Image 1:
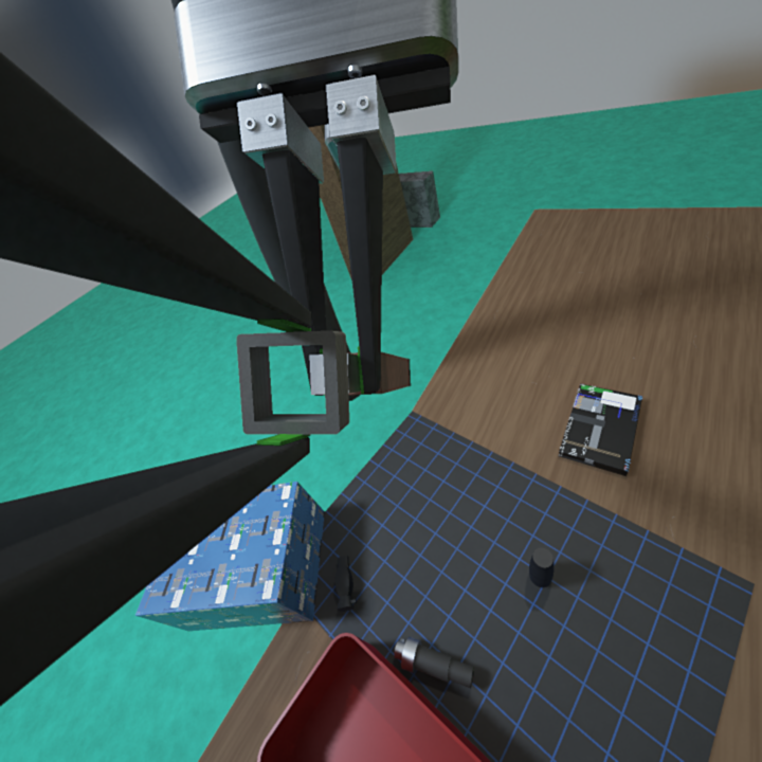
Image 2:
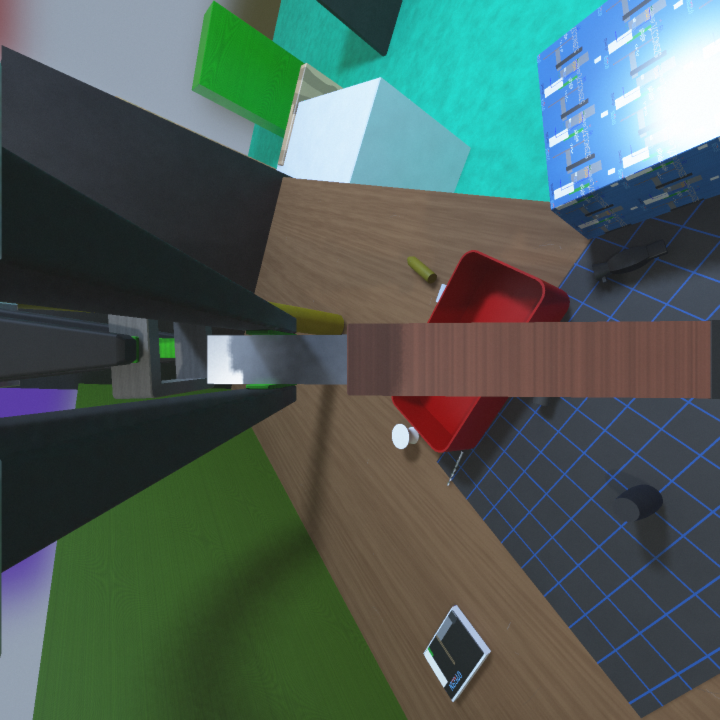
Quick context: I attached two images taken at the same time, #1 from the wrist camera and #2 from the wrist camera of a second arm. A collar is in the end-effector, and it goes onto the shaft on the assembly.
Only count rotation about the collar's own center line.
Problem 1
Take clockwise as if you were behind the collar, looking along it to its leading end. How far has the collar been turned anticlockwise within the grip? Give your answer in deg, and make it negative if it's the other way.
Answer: 1.3
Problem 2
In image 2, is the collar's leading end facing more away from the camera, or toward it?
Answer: toward
